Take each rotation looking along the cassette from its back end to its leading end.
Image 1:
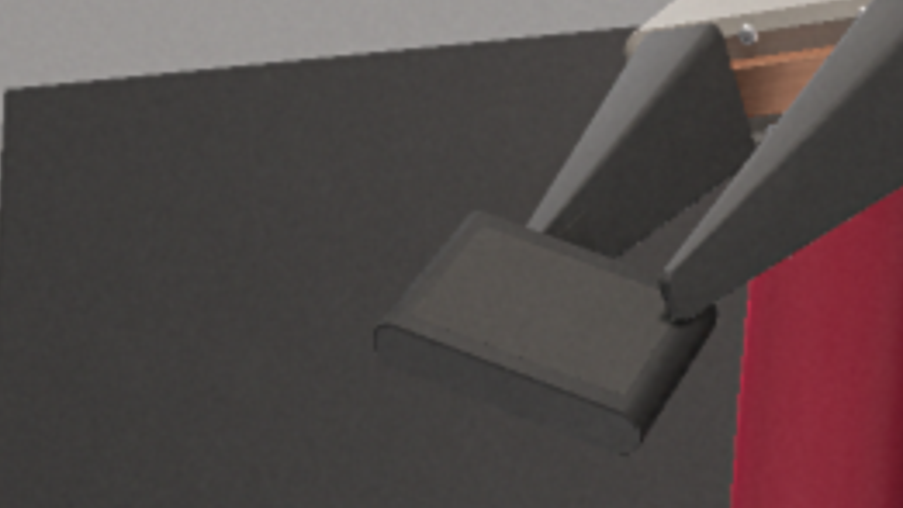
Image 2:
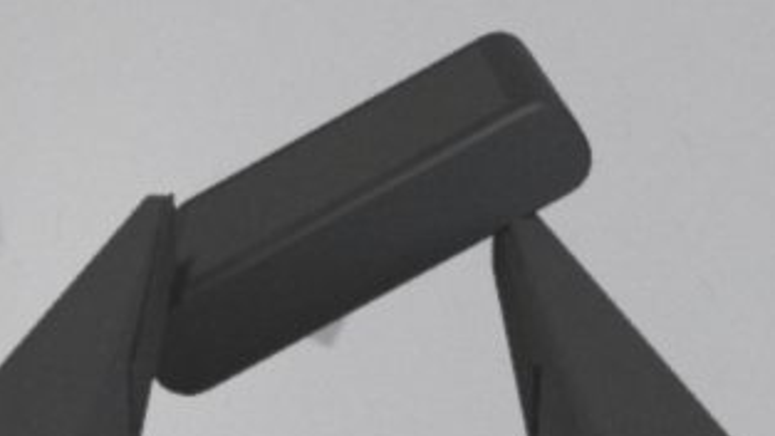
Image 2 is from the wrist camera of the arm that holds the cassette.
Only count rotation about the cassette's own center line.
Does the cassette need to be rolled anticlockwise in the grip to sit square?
no
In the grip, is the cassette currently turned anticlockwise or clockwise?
anticlockwise
